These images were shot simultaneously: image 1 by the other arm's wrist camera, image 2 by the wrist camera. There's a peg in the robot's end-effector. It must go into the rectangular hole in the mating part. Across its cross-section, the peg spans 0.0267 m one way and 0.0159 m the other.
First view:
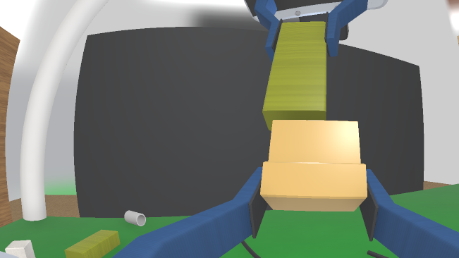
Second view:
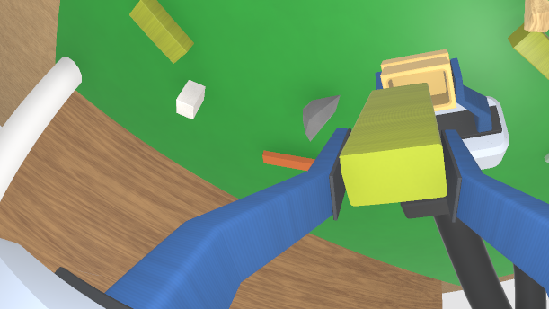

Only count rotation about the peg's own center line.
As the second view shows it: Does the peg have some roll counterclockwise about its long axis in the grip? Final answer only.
yes
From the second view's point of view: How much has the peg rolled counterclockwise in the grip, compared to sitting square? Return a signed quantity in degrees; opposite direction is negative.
10
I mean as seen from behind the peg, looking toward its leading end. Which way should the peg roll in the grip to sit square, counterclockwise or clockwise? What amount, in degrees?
10 deg clockwise
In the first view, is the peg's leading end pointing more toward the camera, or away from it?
toward
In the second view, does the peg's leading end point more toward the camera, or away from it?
away
